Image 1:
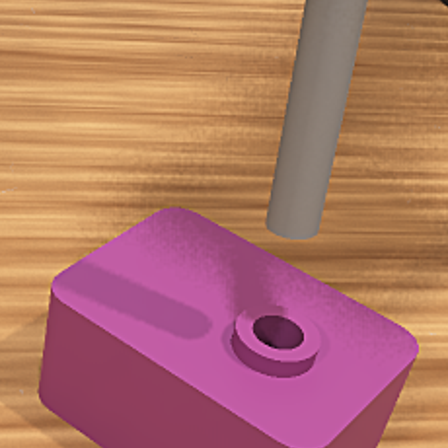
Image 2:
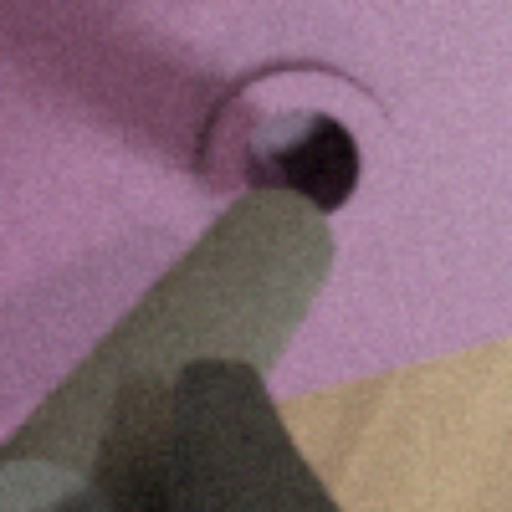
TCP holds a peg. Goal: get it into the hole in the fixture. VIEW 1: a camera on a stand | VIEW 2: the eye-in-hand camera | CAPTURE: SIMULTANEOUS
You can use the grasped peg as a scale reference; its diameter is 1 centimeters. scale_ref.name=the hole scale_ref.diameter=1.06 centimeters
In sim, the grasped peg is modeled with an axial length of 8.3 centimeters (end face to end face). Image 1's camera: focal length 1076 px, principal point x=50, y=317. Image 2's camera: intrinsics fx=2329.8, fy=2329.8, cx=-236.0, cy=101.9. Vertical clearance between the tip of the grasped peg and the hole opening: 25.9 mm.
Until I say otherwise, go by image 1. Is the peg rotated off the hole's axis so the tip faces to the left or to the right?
Right
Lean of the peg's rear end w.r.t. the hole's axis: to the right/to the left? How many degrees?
Left, 4.9°
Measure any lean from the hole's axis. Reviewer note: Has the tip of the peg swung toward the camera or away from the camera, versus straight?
The tip has swung 5.2° toward the camera.
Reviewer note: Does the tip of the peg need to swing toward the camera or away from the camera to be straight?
The tip needs to swing 5.2° away from the camera.
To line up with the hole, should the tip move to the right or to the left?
Right
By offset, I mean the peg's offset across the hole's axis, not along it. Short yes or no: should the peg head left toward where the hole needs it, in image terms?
No
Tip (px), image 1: x=291, y=226
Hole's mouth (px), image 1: x=278, y=332
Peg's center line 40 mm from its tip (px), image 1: x=333, y=18
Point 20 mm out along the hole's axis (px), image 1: x=302, y=254
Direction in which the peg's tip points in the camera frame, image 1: [-0.05, 0.83, 0.56]
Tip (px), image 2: x=272, y=248
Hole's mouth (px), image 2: x=302, y=164
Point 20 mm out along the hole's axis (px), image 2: x=302, y=203
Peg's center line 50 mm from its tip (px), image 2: x=160, y=395
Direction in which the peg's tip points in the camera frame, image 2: [0.34, -0.12, 0.93]
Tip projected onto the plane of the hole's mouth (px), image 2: x=276, y=192
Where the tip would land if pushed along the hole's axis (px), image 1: x=261, y=328
